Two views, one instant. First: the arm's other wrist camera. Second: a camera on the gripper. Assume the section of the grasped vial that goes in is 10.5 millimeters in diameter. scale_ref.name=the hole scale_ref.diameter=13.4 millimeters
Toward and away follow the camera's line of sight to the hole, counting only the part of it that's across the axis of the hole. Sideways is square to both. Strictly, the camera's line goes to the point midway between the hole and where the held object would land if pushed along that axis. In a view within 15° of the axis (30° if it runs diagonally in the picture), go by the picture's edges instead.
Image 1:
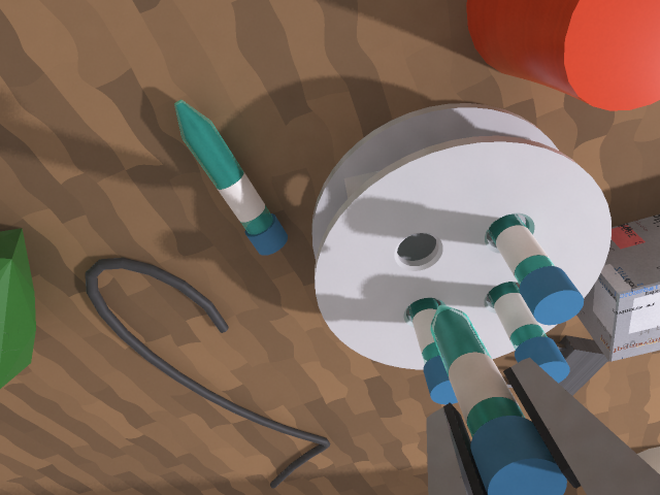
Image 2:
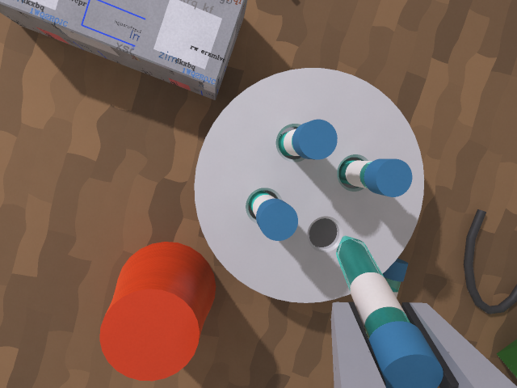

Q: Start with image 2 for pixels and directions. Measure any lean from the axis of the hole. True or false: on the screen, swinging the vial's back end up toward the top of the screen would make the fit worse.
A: False
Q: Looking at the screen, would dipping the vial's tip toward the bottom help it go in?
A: Yes
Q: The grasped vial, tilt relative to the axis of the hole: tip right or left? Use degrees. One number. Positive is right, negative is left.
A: 7
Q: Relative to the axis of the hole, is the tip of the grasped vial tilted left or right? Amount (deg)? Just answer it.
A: Right, 7°
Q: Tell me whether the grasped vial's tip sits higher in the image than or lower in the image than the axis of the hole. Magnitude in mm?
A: Higher, 3.5 mm
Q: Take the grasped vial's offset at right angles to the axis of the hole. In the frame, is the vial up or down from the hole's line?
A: It's up from the line in the frame.
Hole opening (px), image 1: (418, 252)
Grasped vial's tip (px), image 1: (441, 308)
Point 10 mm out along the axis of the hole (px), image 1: (426, 272)
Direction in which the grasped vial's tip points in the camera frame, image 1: [0.00, -0.37, 0.93]
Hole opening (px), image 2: (325, 234)
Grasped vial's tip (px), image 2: (345, 238)
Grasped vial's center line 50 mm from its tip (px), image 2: (396, 345)
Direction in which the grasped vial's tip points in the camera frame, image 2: [0.00, -0.37, 0.93]
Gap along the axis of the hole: 22.4 mm
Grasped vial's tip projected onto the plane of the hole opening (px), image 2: (325, 226)
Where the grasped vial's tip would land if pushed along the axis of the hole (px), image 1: (423, 259)
